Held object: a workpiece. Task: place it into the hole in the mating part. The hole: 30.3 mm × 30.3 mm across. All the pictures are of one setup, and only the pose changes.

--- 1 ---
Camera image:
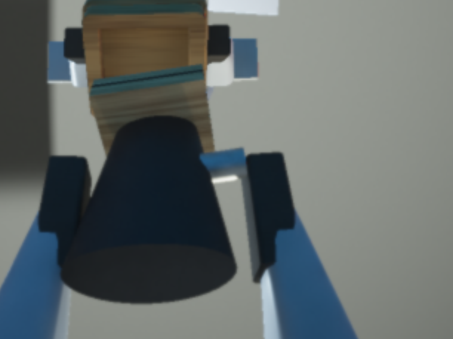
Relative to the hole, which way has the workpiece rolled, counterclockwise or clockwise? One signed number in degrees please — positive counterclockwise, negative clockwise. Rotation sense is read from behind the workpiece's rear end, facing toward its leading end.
+9

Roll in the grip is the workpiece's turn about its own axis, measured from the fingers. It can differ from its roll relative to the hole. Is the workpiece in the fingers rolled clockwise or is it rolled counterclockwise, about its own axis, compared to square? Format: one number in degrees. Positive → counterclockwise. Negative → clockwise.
+9

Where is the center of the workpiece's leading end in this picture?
[157, 114]

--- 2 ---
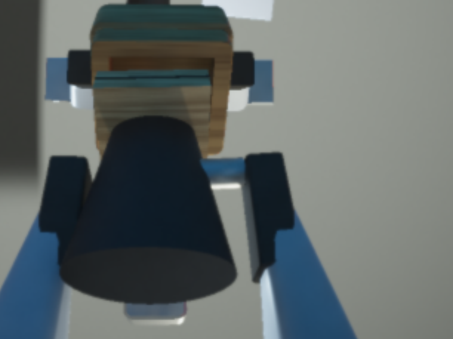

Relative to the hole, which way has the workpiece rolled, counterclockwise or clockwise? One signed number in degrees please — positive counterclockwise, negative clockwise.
+2

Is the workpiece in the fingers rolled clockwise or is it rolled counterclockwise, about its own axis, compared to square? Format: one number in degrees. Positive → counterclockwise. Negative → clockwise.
0

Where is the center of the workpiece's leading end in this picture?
[153, 113]

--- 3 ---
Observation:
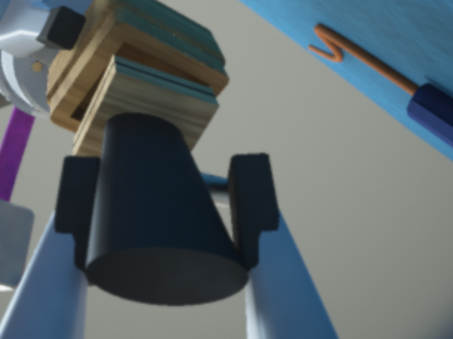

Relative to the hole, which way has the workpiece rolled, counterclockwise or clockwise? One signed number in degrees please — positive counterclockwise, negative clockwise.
+9

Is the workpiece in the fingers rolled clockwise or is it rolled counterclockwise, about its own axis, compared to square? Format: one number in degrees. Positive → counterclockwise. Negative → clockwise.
-27

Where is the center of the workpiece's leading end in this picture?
[141, 112]

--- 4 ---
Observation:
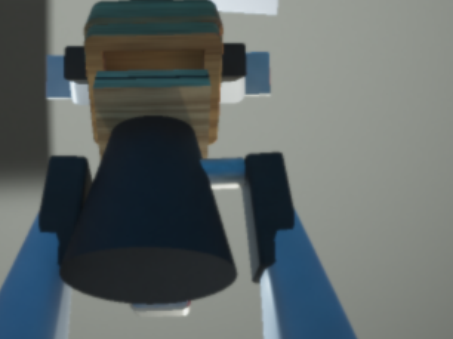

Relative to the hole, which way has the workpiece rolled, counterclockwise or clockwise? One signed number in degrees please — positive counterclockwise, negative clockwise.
0

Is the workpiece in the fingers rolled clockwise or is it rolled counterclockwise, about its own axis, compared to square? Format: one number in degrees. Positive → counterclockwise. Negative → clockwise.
0

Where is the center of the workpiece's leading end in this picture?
[153, 113]

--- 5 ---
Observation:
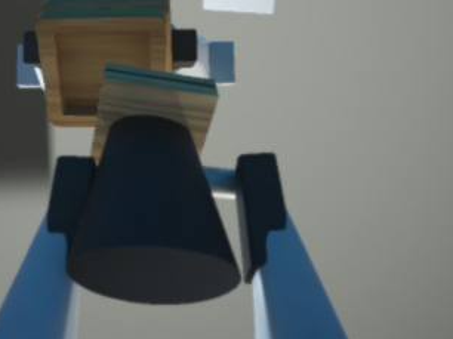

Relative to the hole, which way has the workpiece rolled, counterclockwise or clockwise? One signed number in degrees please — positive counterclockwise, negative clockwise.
-13

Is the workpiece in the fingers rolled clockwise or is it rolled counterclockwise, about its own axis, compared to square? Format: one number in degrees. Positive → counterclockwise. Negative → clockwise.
-13

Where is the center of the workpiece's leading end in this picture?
[150, 113]

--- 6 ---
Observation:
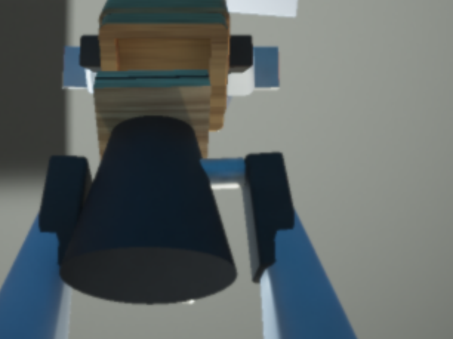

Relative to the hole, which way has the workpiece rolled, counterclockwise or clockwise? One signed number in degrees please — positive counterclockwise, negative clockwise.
0

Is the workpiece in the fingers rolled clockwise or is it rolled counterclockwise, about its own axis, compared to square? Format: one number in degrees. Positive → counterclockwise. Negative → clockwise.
0

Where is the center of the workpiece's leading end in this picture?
[153, 113]

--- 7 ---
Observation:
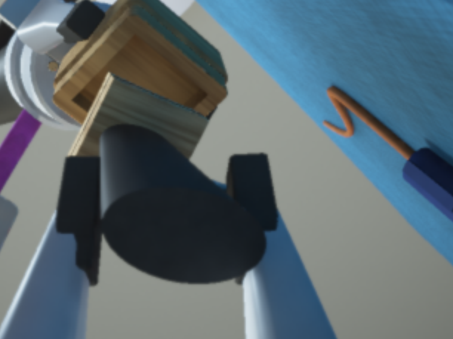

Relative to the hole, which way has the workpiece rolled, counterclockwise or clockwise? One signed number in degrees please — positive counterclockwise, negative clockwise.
+14

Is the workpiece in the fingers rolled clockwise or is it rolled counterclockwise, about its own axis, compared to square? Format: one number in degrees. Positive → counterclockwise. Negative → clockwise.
-28

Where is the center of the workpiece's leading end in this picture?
[131, 136]

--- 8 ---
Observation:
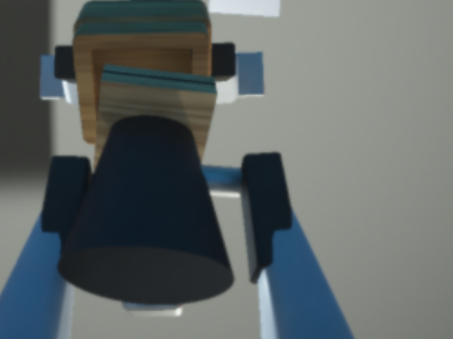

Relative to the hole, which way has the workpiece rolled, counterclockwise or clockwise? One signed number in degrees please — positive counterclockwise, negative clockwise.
-9

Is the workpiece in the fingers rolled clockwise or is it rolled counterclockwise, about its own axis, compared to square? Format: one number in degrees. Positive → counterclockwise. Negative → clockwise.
-9

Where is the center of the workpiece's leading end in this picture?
[152, 113]
